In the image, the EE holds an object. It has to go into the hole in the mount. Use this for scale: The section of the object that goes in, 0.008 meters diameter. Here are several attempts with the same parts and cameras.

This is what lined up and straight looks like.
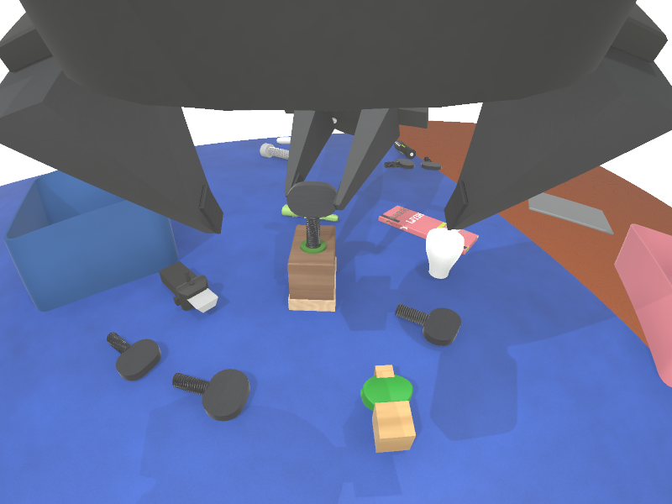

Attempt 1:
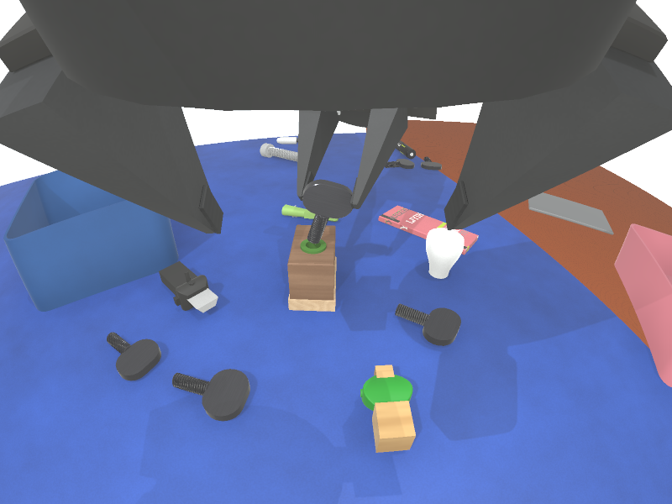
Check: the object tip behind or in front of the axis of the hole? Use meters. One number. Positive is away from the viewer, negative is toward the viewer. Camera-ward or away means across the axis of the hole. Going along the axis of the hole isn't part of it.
-0.0002

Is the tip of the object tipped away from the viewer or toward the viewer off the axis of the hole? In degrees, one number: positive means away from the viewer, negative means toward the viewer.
+9

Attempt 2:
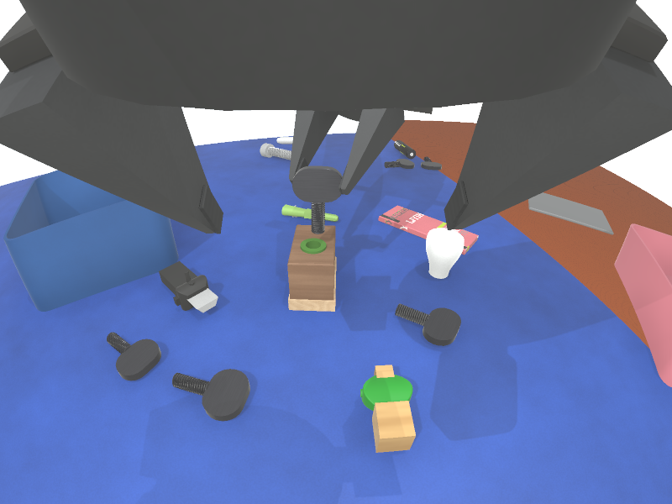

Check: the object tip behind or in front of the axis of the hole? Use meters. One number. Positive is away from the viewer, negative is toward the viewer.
+0.0016

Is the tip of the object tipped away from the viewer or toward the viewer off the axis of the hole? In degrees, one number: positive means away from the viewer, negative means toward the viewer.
-2

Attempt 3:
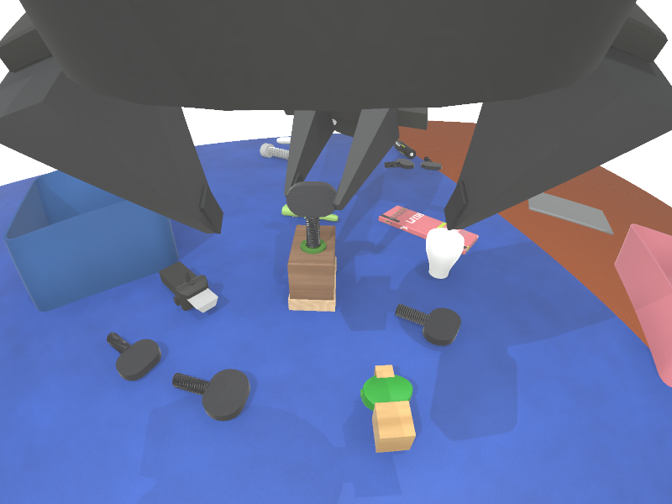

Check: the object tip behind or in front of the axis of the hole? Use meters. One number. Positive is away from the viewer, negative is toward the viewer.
+0.0001

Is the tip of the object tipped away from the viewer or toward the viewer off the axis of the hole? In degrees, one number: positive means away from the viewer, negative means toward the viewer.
0

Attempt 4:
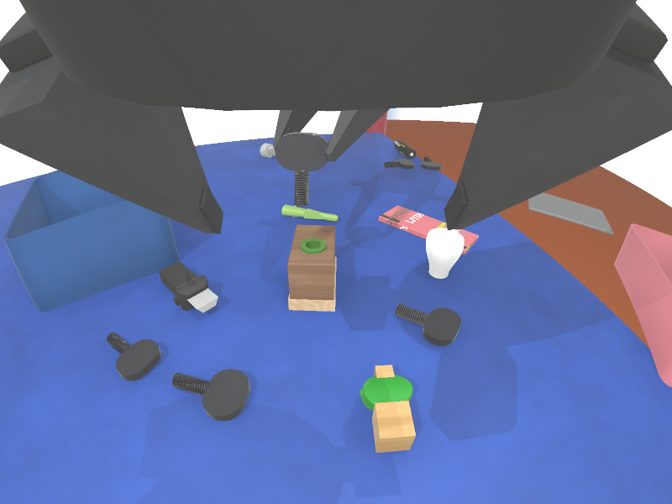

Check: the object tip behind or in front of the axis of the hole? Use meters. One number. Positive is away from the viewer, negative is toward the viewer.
-0.0033

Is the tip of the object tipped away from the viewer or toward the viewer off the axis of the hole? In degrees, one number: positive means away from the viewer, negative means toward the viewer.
-5

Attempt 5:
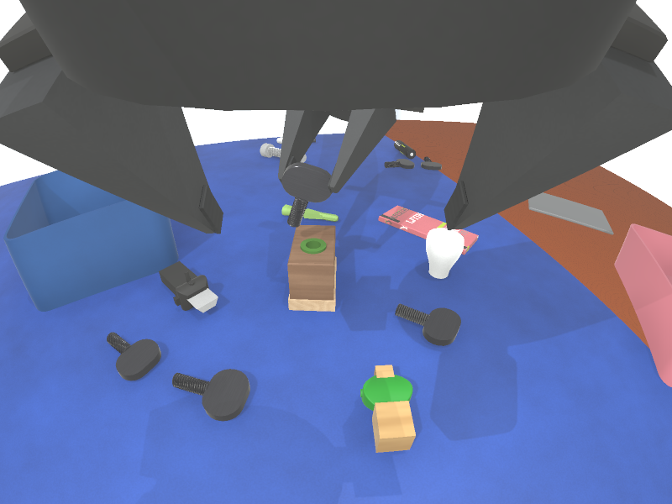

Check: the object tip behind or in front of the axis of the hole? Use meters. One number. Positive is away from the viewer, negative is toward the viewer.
+0.0058

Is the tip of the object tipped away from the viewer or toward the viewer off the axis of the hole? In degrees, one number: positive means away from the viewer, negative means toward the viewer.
+10
